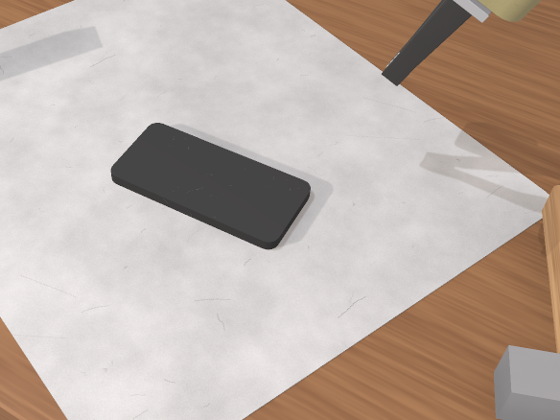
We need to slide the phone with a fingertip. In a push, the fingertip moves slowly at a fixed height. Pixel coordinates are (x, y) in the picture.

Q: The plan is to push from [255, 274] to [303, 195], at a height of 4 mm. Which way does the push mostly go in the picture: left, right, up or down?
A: up

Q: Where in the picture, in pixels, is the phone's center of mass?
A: [209, 182]

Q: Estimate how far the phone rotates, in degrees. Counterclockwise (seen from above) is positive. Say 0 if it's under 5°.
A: 35
